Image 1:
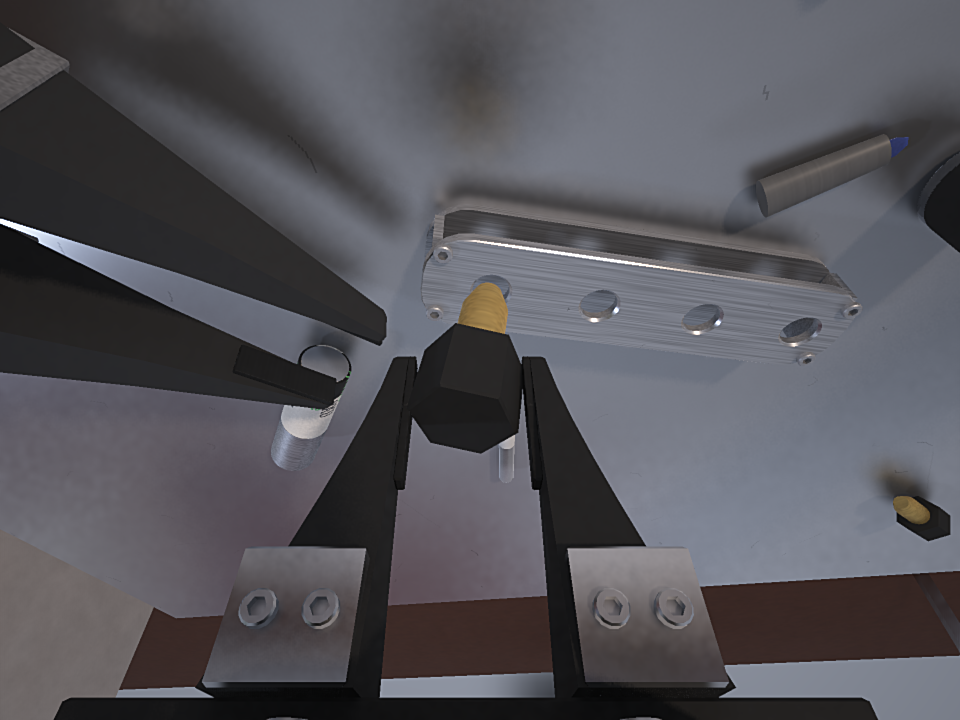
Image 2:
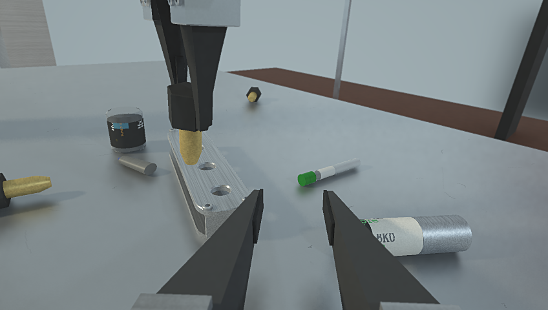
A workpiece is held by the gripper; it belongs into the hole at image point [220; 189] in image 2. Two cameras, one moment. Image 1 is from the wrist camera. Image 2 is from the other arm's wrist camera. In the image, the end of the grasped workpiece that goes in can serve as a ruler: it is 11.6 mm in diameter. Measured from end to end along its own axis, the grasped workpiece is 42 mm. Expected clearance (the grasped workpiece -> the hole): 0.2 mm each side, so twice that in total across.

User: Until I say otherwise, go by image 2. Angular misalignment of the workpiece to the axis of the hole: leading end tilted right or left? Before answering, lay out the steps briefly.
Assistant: Leading end at (191, 161)
30 mm back along its center line: (190, 111)
If it were straight, that would be at (187, 109)
The difference has a component of 2.7 px right
At about 2.02 px/mm, that's 2.7 / 2.02 = 1.3 mm
Its tail end leans asin(1.3 / 30) = 2° that way, so its leading end points left
Answer: Left
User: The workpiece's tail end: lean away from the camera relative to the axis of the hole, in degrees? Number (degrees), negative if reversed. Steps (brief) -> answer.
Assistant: If it were straight, the workpiece would be seen about 65° from end-on
It's seen about 57° from end-on
Its tail end leans 65 - 57 = 8° toward the camera, so its leading end points away from the camera
Answer: -8
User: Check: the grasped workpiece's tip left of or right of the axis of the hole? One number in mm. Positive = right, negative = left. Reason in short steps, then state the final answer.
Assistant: Leading end at (191, 161), hole at (220, 189)
Gap along the axis ≈ 24.1 mm
Pushed straight in, it lands at (193, 198)
Its miss has a component of 27.8 px left
Scale that way ≈ 1.69 px/mm
Offset = 27.8 / 1.69 = 16.4 mm
Answer: -16.4
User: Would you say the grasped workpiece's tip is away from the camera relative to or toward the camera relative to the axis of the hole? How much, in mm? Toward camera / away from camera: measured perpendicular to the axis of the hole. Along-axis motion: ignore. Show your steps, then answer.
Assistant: Image 2: leading end at (191, 161), hole at (220, 189)
Image 1: leading end at (488, 293), hole at (491, 292)
Let g be the gap along the axis, d the offset away from image 2's camera, and s the offset to the right in image 2
s ≈ -16.4 mm
In image 2 it looks 16.3 mm out along the axis: 0.87 g + 0.5 d + 0.02 s = 16.3
In image 1 it looks -0.7 mm across the axis (right is positive): 0.91 d - 0.42 s = -0.7
Solving: g = 23.9 mm, d = -8.3 mm
Answer: 8.3 mm toward
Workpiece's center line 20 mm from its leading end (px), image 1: (477, 346)
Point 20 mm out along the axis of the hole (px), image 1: (492, 334)
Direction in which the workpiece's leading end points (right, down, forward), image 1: [0.14, -0.71, 0.69]
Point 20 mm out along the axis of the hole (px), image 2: (220, 160)
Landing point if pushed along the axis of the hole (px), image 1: (486, 242)
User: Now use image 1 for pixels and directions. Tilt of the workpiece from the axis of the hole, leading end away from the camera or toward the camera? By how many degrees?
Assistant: 1 degree away
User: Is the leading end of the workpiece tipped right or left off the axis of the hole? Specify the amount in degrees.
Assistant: 8 degrees right
